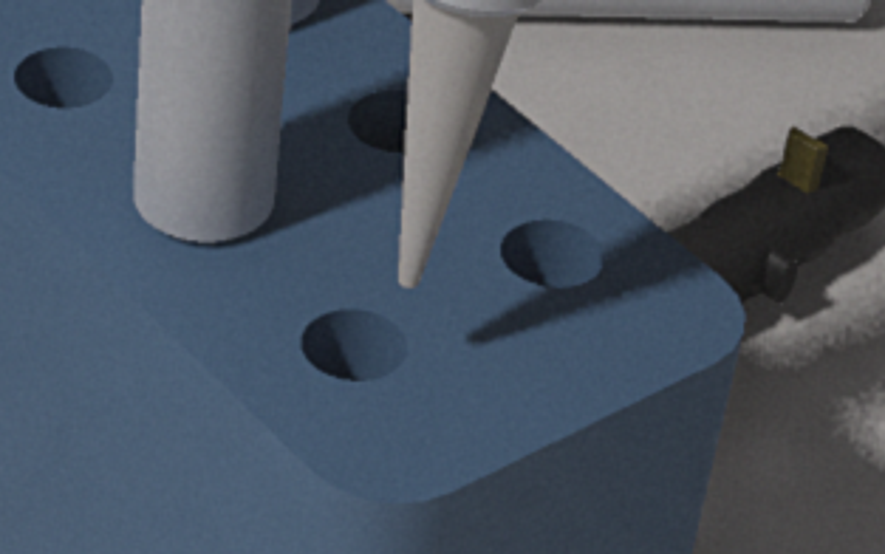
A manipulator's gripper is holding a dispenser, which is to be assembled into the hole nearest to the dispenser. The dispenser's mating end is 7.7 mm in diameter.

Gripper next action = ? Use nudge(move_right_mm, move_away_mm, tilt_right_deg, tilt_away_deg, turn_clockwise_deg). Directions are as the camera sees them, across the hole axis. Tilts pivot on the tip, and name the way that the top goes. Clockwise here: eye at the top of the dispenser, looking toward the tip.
nudge(-3.5, 2.1, -4, -9, 0)
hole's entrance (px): (354, 344)
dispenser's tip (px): (408, 281)
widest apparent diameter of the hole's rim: 107 px
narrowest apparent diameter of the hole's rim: 71 px
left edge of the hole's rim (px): (300, 339)
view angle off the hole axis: 49 degrees
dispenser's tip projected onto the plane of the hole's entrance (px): (397, 368)
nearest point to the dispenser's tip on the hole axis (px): (363, 258)
